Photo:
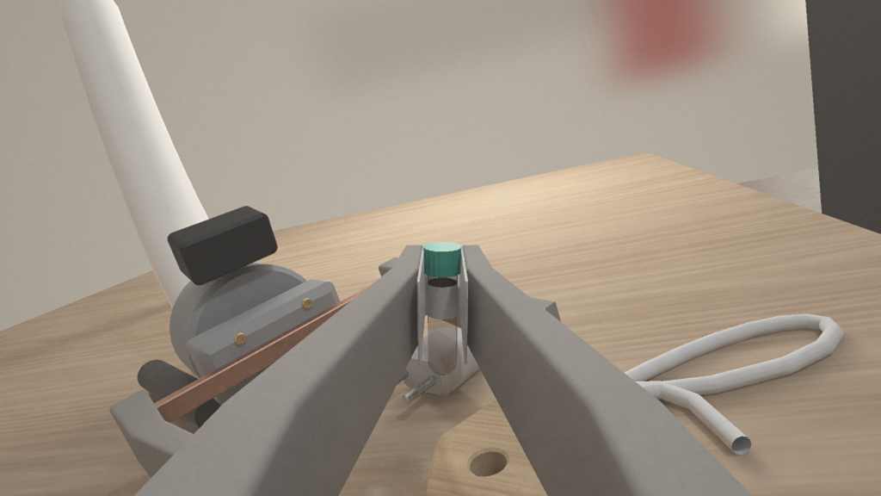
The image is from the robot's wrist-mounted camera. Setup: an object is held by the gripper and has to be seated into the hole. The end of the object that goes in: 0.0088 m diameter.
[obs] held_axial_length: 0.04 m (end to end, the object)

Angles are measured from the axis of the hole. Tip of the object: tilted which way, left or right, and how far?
13° to the left

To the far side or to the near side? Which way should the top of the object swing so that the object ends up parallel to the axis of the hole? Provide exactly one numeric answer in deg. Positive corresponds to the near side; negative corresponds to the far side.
-4

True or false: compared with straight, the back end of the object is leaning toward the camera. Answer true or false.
true

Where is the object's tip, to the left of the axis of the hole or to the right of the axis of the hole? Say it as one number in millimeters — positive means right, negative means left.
-6.6

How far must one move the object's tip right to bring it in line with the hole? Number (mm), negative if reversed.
6.6

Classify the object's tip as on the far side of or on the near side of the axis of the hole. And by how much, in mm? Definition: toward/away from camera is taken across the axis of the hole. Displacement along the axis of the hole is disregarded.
Far side, 11.5 mm

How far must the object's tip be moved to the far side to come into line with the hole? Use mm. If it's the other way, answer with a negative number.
-11.5
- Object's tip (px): (442,373)
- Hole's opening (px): (487,461)
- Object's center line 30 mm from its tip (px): (442,279)
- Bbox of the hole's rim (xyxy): [469, 449, 506, 474]
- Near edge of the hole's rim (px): (491,473)
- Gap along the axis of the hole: 24.9 mm
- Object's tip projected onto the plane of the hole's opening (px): (460,444)
